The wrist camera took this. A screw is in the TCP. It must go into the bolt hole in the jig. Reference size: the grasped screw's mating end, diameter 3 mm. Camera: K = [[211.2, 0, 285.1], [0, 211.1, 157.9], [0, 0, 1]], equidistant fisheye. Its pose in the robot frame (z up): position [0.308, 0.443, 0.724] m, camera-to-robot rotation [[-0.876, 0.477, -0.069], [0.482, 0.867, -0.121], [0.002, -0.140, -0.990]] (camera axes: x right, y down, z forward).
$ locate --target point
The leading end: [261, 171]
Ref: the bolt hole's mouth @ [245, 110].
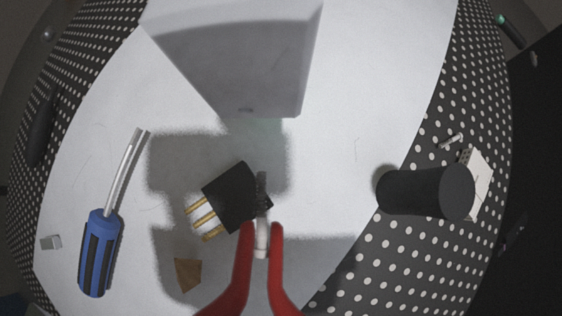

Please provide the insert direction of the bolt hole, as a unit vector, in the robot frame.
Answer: [-0.49, -0.87, 0.00]

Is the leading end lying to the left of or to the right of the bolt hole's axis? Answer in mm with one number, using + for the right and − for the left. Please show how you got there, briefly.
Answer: Leading end at [261, 171], bolt hole at [245, 110]
Gap along the axis ≈ 15.5 mm
Pushed straight in, it lands at [262, 115]
Its miss has a component of 17.4 px to the right
Scale that way ≈ 3.7 px/mm
Offset = 17.4 / 3.7 = 4.7 mm
Final answer: +4.7

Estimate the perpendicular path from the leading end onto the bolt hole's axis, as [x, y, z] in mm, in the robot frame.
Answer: [3.7, -2.1, 3.5]

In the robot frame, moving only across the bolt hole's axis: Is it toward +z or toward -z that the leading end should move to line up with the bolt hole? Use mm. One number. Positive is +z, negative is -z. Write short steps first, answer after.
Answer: Move to the right ≈ -4.7 mm, along [-0.86, 0.48, -0.16]
Move further from the camera ≈ -2.8 mm, along [0.14, -0.08, -0.99]
z: -4.7 × -0.16 + -2.8 × -0.99 = 3.5 mm
Final answer: +3.5

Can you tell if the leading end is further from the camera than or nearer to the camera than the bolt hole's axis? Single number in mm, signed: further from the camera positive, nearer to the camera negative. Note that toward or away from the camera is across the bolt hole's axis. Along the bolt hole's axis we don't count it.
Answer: +2.8

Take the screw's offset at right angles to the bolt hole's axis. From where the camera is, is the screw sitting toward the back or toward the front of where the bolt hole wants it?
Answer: back

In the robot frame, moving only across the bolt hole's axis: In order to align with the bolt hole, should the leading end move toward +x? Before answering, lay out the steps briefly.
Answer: Move to the right ≈ -4.7 mm, along [-0.86, 0.48, -0.16]
Move further from the camera ≈ -2.8 mm, along [0.14, -0.08, -0.99]
x: -4.7 × -0.86 + -2.8 × 0.14 = 3.6 mm
Final answer: yes
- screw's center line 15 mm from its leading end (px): [261, 228]
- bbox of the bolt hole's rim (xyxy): [238, 108, 252, 113]
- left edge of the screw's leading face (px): [255, 171]
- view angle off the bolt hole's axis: 69 degrees
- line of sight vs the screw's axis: 83 degrees
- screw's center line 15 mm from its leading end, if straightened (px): [260, 228]
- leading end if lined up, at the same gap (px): [242, 169]
